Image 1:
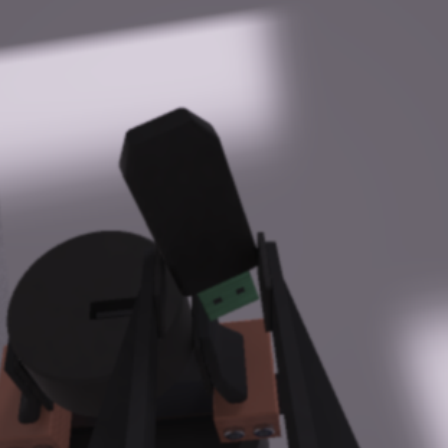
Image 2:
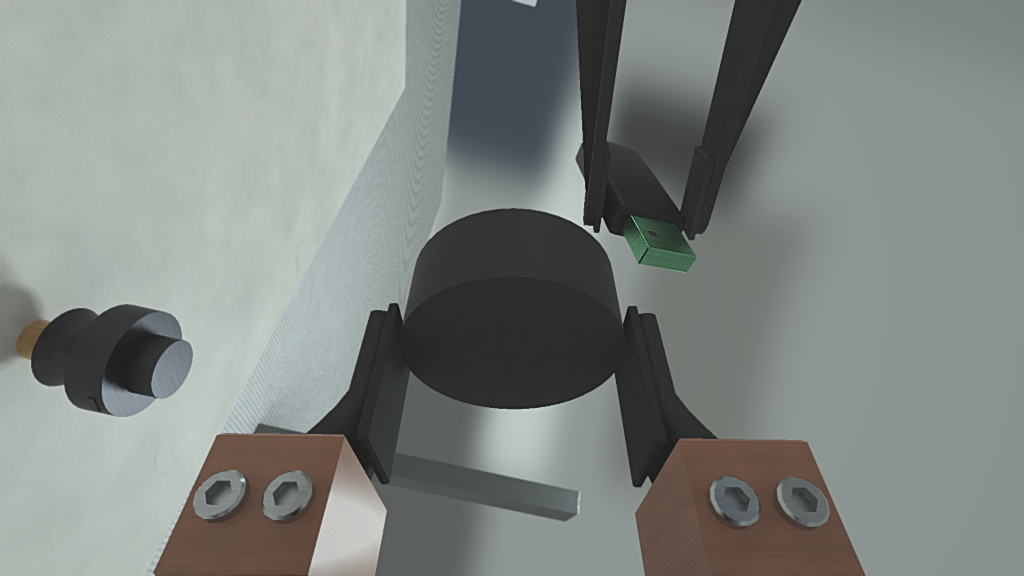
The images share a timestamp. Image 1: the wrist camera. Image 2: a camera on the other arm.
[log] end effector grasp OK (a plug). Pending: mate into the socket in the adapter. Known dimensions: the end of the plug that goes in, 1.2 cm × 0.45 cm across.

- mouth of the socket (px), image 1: (116, 308)
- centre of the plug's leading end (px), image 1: (231, 303)
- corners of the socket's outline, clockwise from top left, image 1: (90, 301), (143, 296), (142, 314), (89, 320)
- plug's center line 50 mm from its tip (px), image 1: (161, 134)
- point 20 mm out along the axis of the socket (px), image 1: (93, 257)
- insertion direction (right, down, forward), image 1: [0.12, 0.60, 0.79]
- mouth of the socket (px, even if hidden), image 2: (539, 274)
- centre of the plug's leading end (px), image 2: (668, 260)
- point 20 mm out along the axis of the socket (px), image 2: (536, 215)
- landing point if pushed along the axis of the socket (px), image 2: (669, 265)
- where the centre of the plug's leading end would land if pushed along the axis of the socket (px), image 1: (232, 307)

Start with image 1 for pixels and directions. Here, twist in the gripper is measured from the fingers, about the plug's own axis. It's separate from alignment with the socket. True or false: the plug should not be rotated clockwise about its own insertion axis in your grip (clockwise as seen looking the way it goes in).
False

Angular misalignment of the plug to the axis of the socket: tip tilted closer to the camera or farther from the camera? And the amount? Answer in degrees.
closer, 7°

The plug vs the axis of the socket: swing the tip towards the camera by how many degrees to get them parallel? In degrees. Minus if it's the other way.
-7

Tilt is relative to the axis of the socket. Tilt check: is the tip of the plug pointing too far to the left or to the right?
right

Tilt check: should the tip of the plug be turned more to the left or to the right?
left

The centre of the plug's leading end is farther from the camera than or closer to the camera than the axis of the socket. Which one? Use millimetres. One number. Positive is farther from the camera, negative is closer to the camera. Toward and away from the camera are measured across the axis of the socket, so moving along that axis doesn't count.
-9.8

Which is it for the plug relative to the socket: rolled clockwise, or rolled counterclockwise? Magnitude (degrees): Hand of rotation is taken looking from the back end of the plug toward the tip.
counterclockwise, 18°

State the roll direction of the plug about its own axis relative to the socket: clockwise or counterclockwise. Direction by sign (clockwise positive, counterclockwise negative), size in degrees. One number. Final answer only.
-18
